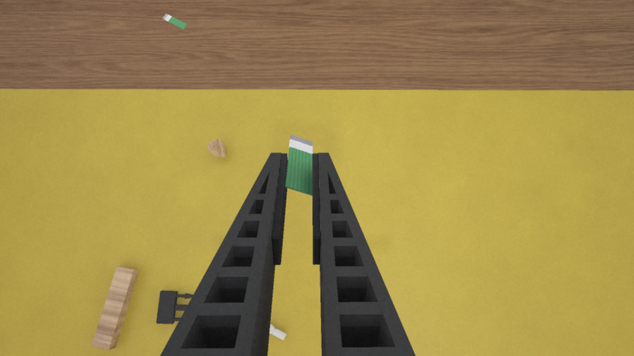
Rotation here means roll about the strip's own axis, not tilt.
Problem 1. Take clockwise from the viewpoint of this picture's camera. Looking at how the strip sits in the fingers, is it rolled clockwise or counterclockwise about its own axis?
clockwise
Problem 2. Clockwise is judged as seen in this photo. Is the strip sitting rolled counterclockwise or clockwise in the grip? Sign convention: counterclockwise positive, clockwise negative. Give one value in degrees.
-21
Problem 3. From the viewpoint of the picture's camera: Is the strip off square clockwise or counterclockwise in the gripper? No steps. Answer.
clockwise
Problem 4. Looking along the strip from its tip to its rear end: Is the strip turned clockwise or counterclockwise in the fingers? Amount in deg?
counterclockwise, 21°
